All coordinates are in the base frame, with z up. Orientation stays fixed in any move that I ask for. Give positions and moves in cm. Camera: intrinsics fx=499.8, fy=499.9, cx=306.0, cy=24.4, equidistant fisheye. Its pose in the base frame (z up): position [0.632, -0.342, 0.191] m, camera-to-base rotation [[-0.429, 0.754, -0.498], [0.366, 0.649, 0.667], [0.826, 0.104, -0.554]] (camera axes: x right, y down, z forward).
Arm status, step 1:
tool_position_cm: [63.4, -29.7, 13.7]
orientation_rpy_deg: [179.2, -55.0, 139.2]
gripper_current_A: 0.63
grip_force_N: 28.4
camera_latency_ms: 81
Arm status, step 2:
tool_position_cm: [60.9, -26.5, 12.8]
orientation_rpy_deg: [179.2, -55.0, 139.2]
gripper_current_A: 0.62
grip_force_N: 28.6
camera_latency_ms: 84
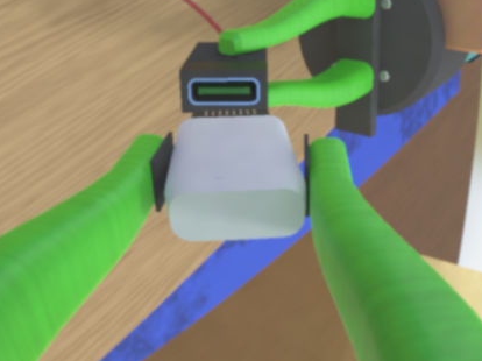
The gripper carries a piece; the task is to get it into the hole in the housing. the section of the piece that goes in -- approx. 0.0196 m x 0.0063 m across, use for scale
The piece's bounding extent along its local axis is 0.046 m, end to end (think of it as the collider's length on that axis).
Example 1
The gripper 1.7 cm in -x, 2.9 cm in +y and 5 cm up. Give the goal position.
[59.2, -23.6, 17.8]

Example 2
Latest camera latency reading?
84 ms
